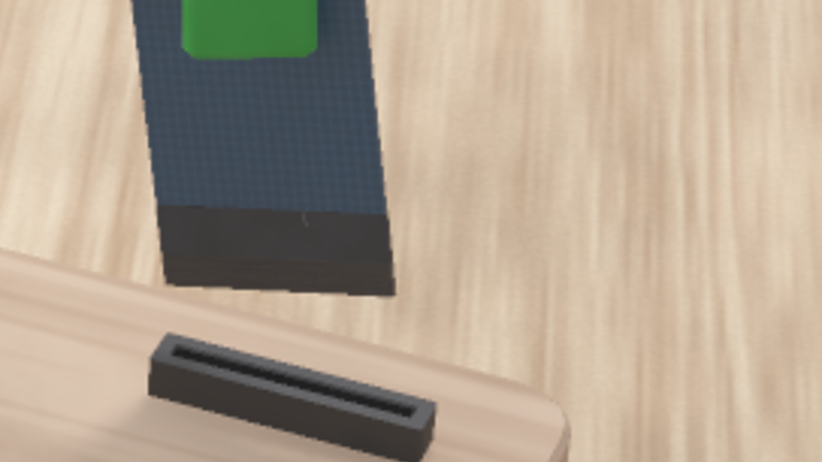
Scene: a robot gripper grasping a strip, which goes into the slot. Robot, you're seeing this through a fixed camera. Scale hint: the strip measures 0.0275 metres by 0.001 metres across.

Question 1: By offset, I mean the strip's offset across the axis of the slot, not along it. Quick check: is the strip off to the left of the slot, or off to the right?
It's off to the left.
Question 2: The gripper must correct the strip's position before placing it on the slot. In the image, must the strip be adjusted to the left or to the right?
To the right
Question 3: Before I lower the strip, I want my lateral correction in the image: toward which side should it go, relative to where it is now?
The right.
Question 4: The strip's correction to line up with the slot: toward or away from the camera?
Toward
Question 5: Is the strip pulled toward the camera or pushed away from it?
pushed
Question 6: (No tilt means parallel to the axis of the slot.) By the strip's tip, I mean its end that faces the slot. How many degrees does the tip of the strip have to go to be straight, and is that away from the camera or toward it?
10°, away from the camera
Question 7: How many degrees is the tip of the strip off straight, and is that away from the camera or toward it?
10°, toward the camera
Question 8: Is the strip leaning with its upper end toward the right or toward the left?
Its upper end is leaning toward the left.
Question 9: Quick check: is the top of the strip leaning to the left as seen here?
Yes.
